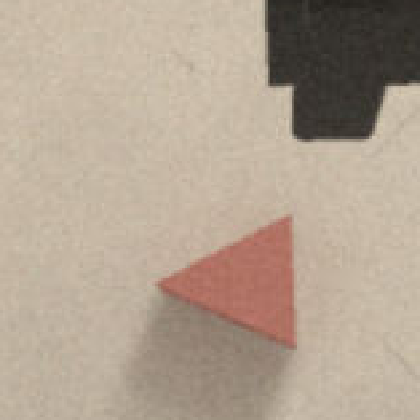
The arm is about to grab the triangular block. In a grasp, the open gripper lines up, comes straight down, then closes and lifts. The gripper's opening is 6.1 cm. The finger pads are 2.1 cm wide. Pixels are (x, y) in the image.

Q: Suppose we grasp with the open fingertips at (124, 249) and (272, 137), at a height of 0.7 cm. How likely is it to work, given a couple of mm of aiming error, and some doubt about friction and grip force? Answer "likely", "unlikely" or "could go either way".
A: unlikely
